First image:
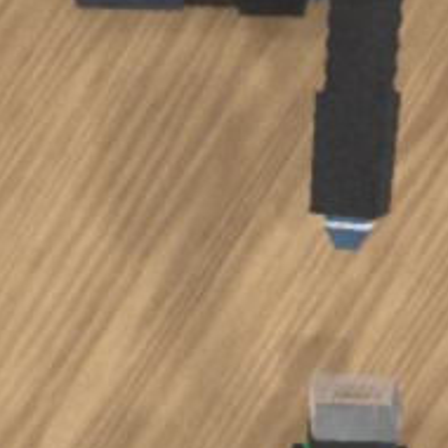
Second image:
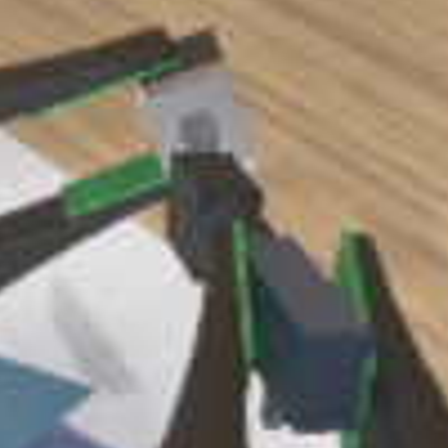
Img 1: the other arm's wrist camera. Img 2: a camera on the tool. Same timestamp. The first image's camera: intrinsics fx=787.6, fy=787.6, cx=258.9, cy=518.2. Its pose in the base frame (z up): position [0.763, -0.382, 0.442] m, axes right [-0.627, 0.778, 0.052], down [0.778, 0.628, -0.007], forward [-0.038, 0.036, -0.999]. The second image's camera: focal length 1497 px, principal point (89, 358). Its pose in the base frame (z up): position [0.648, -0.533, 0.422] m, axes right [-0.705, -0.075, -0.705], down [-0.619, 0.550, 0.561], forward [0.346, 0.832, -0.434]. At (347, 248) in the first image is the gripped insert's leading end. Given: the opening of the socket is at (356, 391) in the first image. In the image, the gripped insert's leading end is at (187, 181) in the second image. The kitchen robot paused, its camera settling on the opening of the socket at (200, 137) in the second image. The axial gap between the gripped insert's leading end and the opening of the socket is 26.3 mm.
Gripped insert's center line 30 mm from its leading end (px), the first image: (364, 19)
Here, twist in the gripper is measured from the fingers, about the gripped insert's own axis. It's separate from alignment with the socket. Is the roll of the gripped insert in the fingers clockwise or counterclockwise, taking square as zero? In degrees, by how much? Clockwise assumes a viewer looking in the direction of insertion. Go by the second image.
0°
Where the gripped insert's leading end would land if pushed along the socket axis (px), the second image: (174, 114)
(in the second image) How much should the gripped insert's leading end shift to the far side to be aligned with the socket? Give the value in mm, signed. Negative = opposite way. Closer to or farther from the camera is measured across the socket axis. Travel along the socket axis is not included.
4
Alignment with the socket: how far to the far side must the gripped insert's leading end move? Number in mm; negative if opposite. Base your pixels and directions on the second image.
4
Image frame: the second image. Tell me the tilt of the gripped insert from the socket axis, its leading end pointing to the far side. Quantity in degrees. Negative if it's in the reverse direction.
2
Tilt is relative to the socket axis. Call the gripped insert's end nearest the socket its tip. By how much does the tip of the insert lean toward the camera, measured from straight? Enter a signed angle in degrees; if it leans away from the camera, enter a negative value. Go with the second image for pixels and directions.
-2°
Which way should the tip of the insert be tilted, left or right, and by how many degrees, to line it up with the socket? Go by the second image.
Right, 9 degrees
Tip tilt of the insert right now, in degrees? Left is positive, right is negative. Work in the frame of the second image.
+9°
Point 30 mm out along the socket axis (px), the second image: (219, 218)
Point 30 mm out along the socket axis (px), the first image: (376, 220)
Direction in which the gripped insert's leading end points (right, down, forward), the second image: [-0.15, -0.40, 0.90]
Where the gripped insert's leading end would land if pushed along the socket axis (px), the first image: (332, 397)
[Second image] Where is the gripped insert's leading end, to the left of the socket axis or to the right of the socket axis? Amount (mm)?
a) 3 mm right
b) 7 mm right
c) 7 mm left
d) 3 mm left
d
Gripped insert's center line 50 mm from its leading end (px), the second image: (301, 339)
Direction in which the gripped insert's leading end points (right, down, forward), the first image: [-0.02, 0.86, 0.50]
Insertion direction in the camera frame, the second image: [-0.01, -0.46, 0.89]
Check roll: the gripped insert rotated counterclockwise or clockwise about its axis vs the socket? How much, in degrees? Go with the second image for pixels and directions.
Clockwise, 23°
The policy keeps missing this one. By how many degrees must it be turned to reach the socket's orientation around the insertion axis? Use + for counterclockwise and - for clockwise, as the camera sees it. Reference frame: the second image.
23°
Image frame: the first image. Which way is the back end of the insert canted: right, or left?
It's canted left.
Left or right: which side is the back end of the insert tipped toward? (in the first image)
Left
